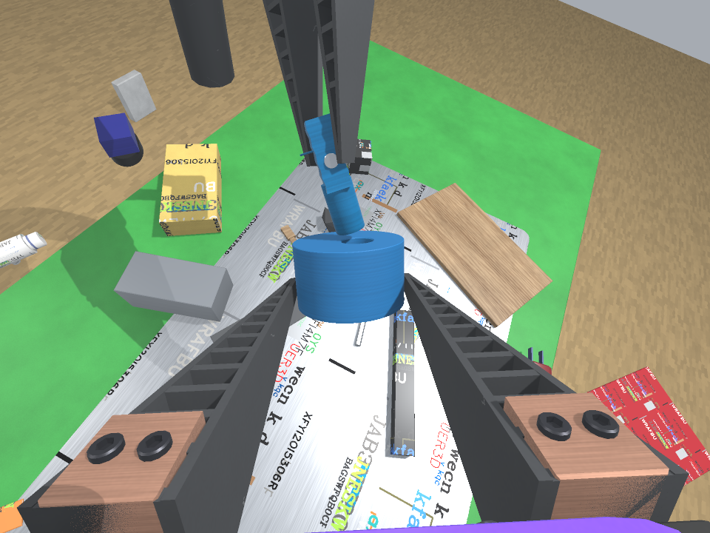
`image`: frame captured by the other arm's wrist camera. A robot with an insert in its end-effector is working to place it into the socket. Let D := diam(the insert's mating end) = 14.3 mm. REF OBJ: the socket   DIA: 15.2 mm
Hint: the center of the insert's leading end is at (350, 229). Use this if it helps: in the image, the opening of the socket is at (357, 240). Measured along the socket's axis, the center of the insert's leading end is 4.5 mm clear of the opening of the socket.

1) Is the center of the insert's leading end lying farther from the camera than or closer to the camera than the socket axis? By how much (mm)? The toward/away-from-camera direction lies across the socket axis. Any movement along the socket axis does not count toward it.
Can't tell exactly from this view: probably between 2.0 mm closer and 9.0 mm farther. I'd look again from closer, or from another side.
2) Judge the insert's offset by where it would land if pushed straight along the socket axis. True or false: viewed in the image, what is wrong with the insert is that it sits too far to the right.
False
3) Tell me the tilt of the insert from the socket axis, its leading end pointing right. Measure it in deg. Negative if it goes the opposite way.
14
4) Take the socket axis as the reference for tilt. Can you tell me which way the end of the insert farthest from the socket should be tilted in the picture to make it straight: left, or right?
Right
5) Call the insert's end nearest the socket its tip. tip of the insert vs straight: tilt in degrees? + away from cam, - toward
+8°
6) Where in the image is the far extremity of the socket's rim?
(356, 237)
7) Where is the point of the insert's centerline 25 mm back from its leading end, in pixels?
(335, 178)
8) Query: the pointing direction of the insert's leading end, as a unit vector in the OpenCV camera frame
[0.28, 0.88, 0.38]
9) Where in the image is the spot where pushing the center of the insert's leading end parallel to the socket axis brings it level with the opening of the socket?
(351, 238)
